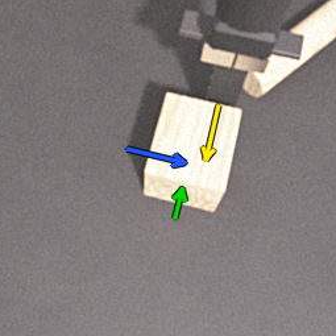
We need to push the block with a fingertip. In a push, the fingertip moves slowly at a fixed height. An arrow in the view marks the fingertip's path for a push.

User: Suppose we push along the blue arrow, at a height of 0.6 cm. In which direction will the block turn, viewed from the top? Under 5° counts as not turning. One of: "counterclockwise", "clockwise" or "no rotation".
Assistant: no rotation
